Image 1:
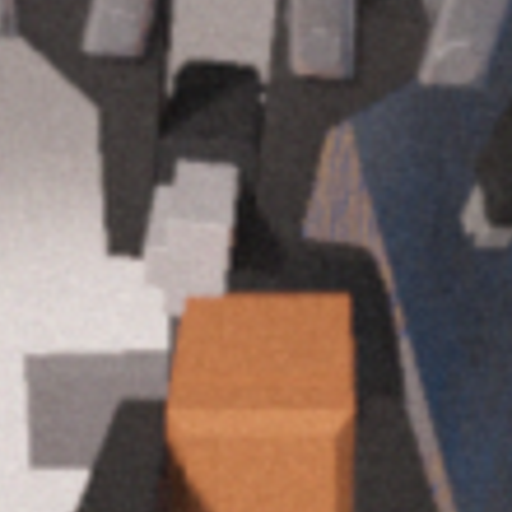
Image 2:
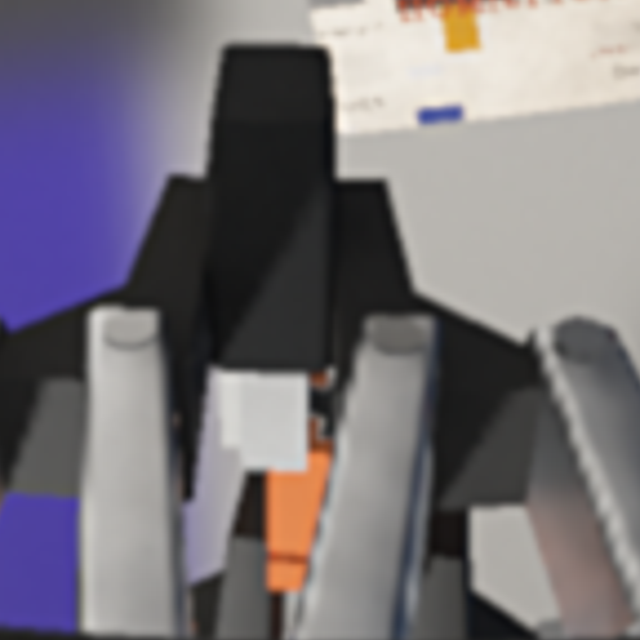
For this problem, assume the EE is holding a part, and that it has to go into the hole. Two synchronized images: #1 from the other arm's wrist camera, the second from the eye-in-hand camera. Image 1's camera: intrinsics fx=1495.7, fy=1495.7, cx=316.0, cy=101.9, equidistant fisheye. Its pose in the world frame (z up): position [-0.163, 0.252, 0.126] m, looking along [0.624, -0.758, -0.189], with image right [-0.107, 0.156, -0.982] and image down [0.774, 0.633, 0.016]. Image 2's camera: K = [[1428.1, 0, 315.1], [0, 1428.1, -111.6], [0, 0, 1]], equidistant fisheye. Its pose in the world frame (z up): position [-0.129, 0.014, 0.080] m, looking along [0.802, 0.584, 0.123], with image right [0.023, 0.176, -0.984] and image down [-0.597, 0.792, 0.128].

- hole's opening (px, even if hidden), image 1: [268, 367]
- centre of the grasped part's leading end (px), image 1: [195, 272]
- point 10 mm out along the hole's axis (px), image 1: [270, 322]
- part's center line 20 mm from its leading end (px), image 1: [206, 189]
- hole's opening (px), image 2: [357, 406]
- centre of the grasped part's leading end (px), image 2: [275, 434]
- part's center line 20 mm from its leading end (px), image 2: [274, 285]
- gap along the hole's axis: 3 mm
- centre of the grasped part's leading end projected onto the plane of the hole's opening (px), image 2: [275, 455]
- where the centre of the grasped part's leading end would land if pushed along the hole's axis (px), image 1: [193, 285]
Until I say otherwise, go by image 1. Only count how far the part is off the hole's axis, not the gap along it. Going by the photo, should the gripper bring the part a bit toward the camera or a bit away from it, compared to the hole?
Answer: A bit away from the camera, 9 mm.
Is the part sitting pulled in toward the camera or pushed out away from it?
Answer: Pulled in toward the camera, 9 mm.
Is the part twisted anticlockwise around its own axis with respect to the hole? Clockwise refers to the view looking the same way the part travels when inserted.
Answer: yes
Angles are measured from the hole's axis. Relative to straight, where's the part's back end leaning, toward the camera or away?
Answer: It's leaning toward the camera.
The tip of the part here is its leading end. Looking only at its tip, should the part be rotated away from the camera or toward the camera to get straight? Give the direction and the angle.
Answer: Toward the camera, 2°
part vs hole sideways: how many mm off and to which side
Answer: 9 mm, left
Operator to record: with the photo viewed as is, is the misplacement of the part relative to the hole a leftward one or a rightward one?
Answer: Leftward
